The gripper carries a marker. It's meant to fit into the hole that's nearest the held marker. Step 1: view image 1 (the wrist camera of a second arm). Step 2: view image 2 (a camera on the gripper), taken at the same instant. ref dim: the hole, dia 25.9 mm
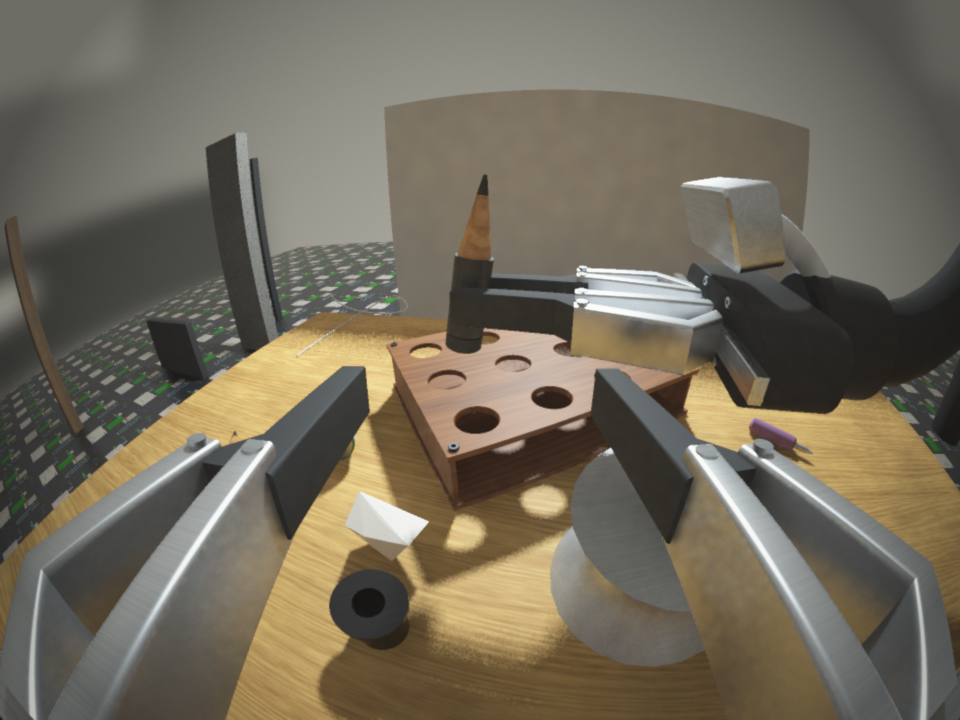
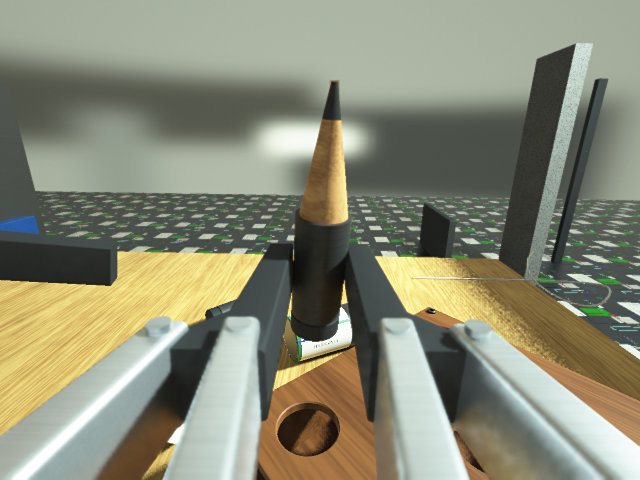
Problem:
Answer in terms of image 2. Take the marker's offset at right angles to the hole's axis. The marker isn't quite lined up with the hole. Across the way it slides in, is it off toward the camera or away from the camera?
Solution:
away
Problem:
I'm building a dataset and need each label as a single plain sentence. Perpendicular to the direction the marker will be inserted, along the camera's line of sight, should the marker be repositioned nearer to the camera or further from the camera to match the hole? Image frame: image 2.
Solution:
It should be repositioned nearer to the camera.
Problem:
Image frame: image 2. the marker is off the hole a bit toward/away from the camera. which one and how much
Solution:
away, 6.4 mm
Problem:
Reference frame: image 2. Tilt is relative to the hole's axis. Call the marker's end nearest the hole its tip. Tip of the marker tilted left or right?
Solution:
Left
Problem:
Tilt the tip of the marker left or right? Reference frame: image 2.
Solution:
Right
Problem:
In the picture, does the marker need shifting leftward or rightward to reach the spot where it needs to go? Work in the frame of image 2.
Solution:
It needs shifting leftward.
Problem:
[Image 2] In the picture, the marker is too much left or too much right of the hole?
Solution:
Too much right
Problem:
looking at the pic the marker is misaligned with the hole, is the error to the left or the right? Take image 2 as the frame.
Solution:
to the right
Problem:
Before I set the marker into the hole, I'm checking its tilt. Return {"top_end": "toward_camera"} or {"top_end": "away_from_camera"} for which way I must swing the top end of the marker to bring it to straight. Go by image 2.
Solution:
{"top_end": "away_from_camera"}
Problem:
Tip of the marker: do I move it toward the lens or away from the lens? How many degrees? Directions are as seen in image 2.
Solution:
Toward the lens, 9°
